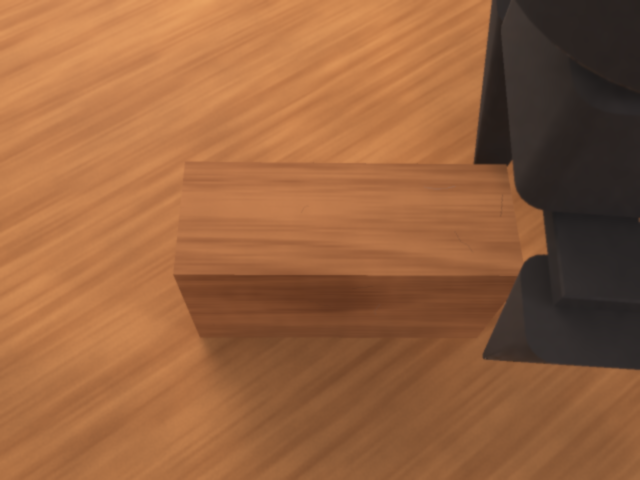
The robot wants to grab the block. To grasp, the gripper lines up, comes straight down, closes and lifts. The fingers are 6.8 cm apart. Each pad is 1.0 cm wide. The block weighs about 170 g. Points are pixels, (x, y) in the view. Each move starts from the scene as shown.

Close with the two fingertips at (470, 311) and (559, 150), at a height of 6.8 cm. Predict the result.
The fingers miss it, and close on air.

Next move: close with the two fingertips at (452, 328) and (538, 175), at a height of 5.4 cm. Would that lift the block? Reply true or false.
false

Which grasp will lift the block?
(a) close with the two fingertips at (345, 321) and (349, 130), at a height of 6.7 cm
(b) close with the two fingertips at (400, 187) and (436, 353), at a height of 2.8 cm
(b)

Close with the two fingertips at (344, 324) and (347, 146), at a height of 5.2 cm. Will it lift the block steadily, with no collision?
Yes.

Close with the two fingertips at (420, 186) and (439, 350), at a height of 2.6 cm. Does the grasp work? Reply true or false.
true

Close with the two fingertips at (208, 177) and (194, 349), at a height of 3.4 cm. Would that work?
Yes

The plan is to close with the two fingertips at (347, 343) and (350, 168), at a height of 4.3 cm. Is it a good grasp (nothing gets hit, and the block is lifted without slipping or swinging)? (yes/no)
yes

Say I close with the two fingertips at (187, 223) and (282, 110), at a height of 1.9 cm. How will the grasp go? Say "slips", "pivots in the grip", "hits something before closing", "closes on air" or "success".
hits something before closing

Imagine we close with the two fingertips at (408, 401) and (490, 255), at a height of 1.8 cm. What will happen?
A finger hits the block on the way in.

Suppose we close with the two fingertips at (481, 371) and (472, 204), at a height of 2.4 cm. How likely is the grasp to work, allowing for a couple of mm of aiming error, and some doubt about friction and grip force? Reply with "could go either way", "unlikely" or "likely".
likely
